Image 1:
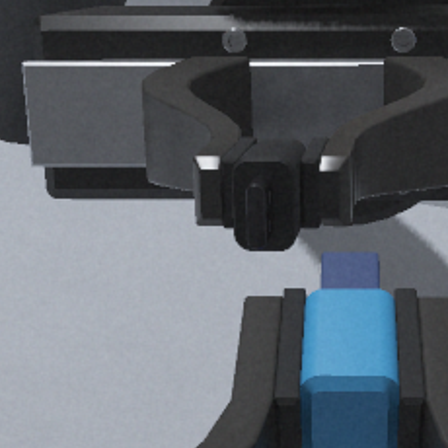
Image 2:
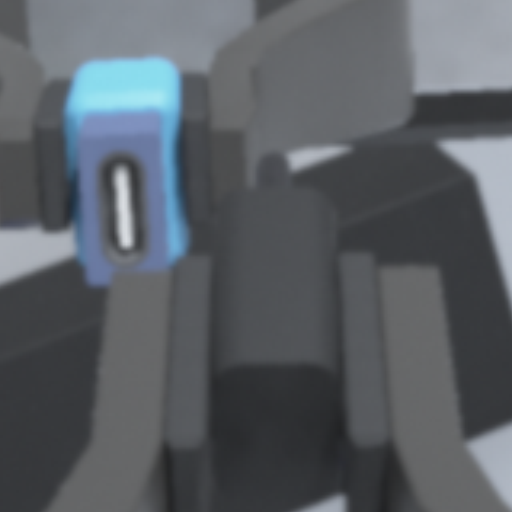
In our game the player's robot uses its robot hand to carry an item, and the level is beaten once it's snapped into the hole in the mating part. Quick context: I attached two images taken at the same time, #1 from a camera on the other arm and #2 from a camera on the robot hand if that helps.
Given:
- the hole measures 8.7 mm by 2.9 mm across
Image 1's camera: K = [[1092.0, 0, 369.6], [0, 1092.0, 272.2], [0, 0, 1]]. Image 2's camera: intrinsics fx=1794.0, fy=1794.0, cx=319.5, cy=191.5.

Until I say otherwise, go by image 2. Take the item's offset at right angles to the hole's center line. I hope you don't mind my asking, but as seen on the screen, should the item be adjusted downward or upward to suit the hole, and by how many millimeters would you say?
Downward, 3.8 mm
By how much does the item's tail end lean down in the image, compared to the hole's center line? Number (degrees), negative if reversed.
20
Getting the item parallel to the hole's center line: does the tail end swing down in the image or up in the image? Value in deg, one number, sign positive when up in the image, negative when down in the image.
20
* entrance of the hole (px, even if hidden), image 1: (350, 295)
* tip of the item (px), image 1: (255, 217)
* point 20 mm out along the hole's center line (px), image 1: (350, 204)
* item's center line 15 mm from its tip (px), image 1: (271, 193)
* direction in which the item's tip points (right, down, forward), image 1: [-0.04, 0.27, -0.96]
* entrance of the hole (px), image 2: (123, 209)
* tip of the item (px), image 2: (274, 197)
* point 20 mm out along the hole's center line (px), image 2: (114, 287)
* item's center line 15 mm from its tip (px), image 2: (275, 327)
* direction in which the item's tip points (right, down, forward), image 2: [-0.03, -0.57, 0.82]
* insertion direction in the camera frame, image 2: [-0.08, -0.26, 0.96]
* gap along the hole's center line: 11.4 mm
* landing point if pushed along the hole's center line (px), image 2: (267, 160)
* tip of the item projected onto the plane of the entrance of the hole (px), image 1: (248, 271)
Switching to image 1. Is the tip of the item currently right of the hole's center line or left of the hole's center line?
left
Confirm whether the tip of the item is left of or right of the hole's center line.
left
